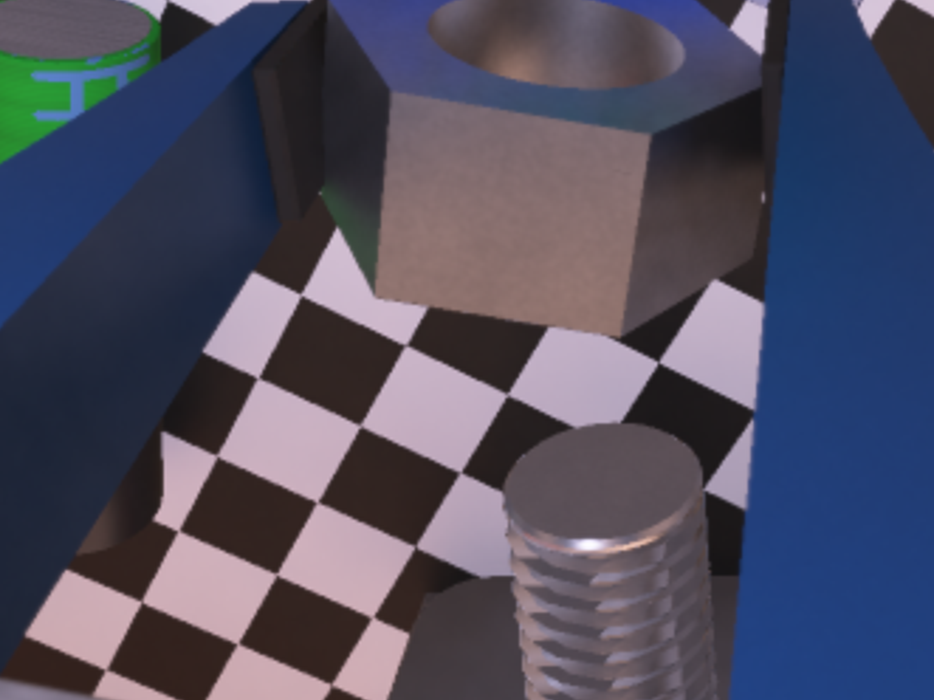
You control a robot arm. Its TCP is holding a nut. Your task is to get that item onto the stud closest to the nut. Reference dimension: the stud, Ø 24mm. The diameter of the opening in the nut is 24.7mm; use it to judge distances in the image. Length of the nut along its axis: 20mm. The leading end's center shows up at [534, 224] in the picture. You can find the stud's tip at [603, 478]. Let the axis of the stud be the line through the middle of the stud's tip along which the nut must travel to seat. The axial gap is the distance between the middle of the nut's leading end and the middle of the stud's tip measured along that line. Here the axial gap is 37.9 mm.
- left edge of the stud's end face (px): [508, 490]
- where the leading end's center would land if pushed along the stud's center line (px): [565, 525]
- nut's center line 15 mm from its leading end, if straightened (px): [521, 88]

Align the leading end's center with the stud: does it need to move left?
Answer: no

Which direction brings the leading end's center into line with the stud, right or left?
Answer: right

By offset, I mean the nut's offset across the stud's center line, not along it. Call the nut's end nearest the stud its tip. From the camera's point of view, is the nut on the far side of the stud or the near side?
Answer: The near side

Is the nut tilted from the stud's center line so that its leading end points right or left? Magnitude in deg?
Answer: 11° left

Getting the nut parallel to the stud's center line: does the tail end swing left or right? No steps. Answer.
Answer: left
